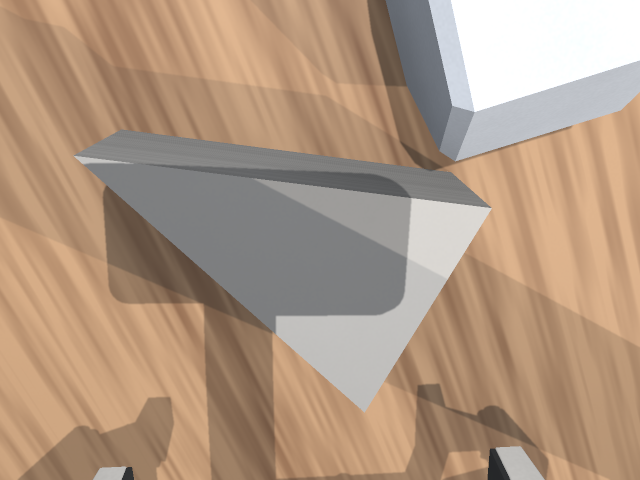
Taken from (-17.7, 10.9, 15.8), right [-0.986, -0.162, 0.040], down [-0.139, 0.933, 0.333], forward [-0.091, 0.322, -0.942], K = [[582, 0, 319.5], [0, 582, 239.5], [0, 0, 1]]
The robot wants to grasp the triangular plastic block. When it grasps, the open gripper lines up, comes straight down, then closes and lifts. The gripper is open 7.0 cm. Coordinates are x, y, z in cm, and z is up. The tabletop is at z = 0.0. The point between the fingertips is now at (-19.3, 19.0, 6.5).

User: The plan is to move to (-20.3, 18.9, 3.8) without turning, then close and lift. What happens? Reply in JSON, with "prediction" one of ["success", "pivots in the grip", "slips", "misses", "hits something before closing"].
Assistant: {"prediction": "misses"}
